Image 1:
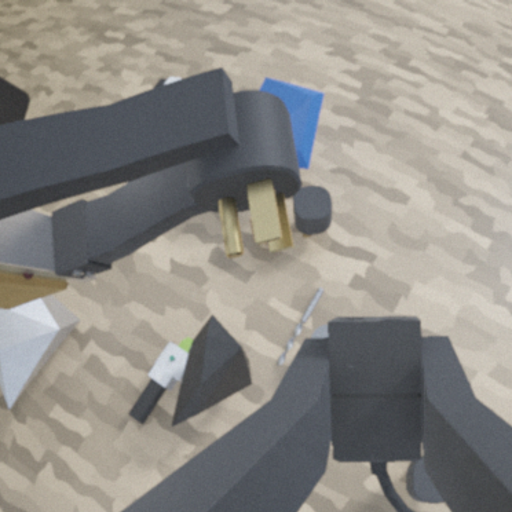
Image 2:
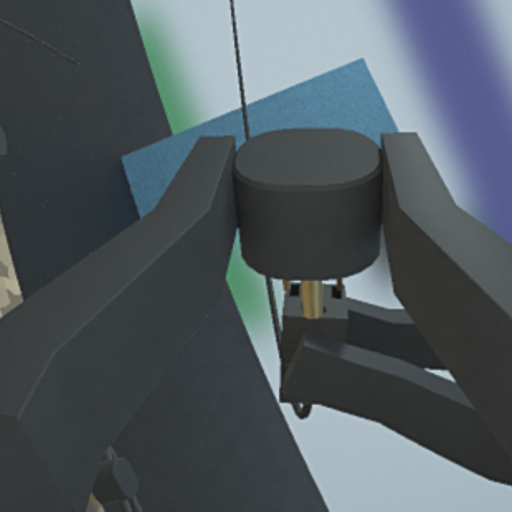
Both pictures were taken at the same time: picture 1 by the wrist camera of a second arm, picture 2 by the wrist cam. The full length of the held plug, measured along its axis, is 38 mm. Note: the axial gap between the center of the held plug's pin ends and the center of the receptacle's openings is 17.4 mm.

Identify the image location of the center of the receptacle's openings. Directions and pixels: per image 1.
(375, 318)
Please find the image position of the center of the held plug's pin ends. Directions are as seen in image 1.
(256, 250)
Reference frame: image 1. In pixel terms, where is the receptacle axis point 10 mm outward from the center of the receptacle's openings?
(375, 277)
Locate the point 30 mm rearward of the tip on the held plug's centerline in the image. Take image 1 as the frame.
(240, 144)
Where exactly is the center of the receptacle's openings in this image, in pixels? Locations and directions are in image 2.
(315, 299)
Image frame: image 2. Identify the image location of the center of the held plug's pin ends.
(313, 297)
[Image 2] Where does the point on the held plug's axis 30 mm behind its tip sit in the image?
(308, 186)
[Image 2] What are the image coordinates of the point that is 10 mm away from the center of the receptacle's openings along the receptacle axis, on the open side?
(317, 269)
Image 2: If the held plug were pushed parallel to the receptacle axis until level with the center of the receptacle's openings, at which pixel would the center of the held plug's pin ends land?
(309, 356)
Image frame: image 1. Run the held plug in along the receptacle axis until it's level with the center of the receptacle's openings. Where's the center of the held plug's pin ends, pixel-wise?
(258, 320)
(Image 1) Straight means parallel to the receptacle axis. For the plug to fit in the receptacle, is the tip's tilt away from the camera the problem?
No
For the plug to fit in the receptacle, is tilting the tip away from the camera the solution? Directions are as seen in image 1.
Yes
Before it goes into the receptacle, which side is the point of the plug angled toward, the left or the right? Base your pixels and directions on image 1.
It's angled toward the right.
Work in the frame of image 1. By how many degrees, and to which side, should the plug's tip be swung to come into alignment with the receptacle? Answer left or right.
10 degrees, left
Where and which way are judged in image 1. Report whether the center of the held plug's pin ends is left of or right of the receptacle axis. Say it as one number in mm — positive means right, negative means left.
-29.1
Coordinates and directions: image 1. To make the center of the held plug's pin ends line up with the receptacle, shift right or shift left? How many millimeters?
right, 29.1 mm
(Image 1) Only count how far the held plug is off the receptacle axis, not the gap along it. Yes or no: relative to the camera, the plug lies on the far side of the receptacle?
Yes
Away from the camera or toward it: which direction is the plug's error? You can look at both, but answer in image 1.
Away from the camera.
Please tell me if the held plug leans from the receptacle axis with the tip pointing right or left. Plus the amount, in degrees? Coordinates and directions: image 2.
right, 4°
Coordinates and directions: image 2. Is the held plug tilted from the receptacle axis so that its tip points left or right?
right
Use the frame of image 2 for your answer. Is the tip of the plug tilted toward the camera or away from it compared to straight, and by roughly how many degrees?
Away from the camera, 11°
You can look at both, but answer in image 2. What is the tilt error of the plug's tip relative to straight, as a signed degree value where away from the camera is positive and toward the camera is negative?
+11°
